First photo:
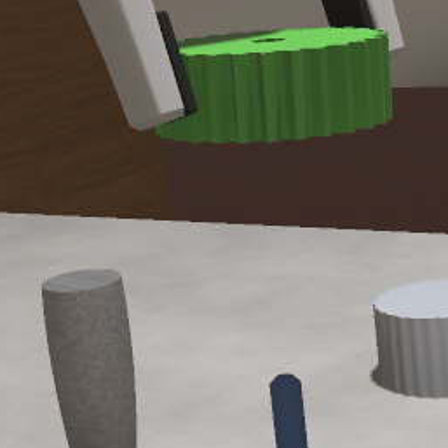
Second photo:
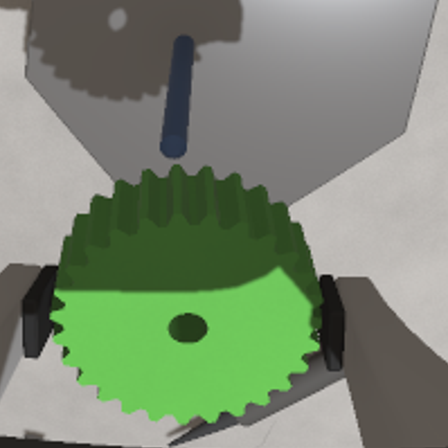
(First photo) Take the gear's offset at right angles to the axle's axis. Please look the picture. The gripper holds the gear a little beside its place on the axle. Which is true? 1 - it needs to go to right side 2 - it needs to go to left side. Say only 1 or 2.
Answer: 2
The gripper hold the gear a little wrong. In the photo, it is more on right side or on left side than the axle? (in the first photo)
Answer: Right side
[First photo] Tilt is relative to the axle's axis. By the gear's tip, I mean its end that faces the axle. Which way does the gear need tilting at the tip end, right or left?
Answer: Right
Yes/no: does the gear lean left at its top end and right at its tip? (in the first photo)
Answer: no
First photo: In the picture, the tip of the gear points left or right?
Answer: left
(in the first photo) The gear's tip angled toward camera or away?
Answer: toward
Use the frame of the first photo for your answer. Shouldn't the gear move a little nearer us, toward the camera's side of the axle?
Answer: Yes
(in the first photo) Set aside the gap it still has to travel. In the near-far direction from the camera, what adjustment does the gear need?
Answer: Move it nearer the camera.
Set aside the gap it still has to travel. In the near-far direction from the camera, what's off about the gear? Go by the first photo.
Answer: It's too far from the camera.
